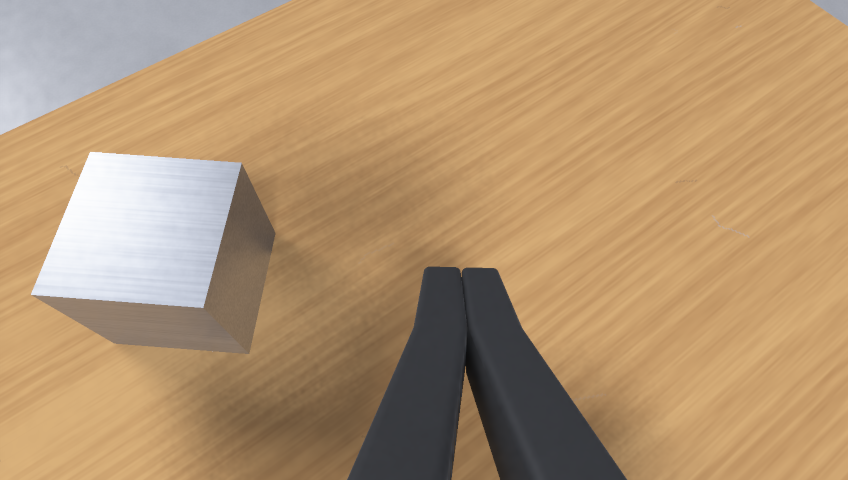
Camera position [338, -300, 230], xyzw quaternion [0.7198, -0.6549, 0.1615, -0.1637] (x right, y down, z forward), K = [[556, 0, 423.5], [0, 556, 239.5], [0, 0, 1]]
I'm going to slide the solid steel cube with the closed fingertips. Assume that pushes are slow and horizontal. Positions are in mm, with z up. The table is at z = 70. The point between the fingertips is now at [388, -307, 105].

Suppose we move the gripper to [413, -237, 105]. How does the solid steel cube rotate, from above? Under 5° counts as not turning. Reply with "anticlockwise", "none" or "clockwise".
anticlockwise

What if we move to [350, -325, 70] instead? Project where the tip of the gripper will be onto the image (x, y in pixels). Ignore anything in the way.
[509, 478]

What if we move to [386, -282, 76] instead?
[365, 325]

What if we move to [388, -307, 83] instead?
[453, 320]

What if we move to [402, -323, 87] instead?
[516, 273]

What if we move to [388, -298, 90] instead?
[422, 307]

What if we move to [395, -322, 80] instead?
[506, 305]
